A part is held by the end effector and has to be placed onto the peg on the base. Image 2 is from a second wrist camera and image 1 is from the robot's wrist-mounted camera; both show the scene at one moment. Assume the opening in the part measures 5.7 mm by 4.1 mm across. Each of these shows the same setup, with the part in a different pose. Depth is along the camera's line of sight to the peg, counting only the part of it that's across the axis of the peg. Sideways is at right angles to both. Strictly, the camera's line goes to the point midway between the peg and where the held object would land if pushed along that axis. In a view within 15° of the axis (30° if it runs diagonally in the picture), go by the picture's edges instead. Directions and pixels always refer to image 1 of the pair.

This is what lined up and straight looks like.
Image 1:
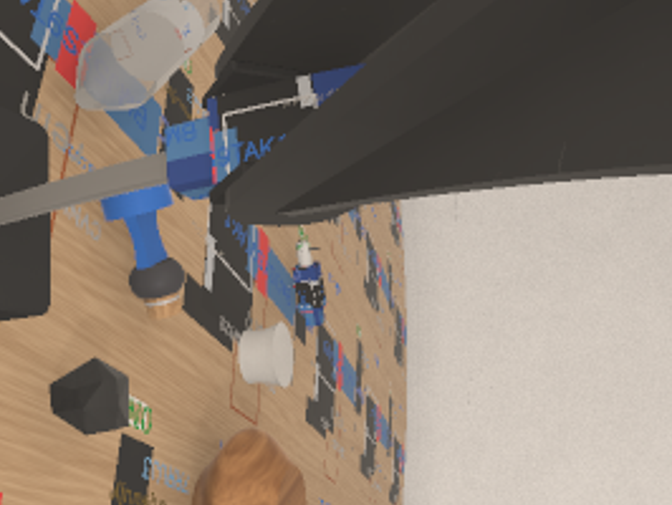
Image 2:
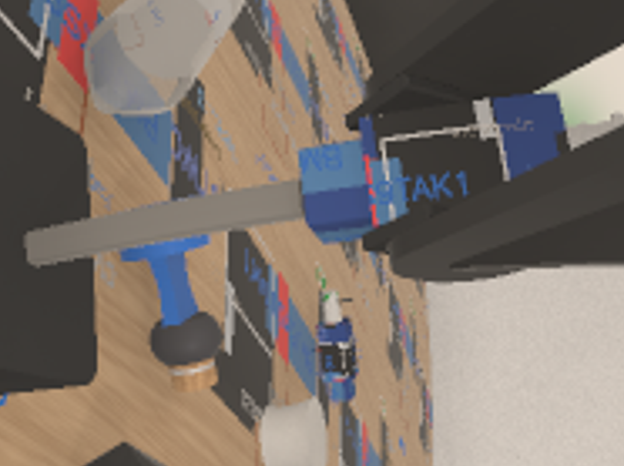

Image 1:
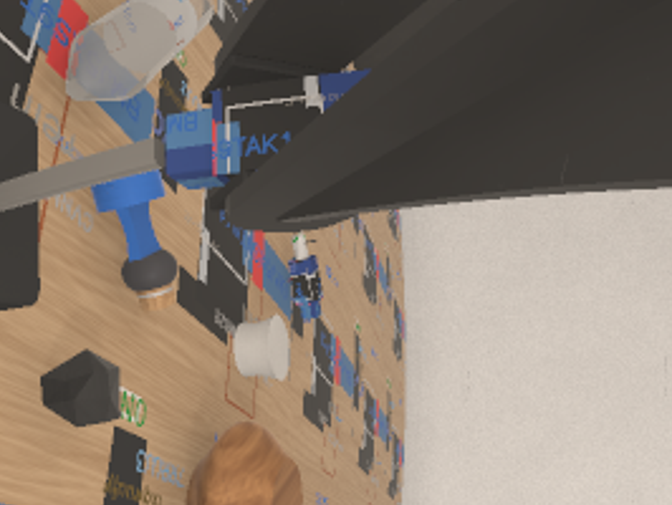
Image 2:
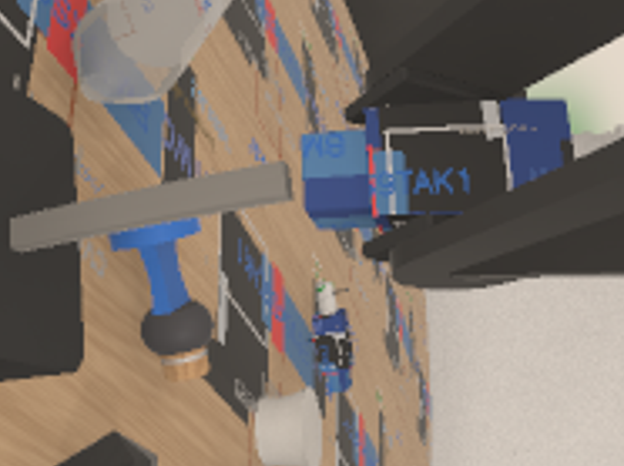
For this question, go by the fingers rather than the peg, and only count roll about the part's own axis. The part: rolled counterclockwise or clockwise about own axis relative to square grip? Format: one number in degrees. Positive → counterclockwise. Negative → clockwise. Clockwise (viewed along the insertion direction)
0.1
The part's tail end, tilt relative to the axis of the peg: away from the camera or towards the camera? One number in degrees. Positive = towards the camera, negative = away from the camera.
-1.4
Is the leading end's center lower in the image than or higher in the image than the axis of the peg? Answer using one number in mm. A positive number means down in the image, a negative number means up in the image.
1
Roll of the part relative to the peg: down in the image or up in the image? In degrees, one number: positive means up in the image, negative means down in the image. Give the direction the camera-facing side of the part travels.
0.4
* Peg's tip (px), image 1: (159, 152)

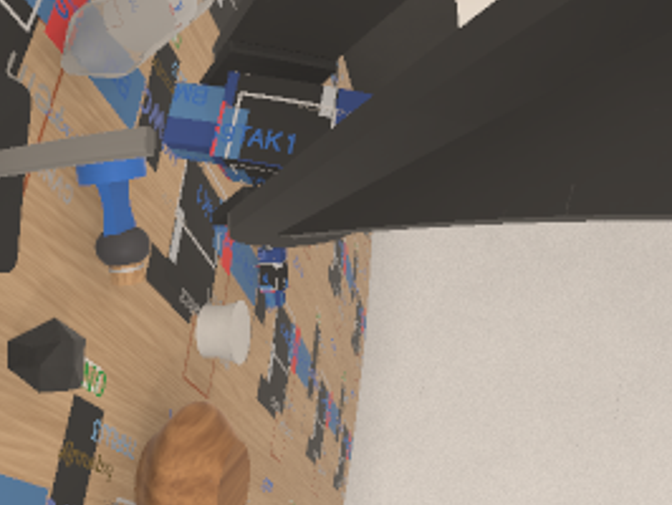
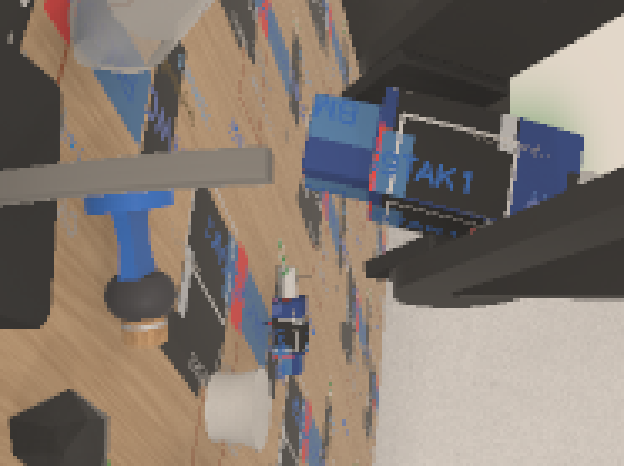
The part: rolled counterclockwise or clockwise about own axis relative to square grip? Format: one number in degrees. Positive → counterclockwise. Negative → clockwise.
1.9
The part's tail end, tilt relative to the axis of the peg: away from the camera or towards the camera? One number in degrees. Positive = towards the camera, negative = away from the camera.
-2.6
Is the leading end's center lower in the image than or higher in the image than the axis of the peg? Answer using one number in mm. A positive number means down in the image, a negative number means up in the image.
-3
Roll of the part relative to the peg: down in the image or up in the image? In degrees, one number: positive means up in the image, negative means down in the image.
0.0
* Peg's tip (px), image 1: (150, 141)
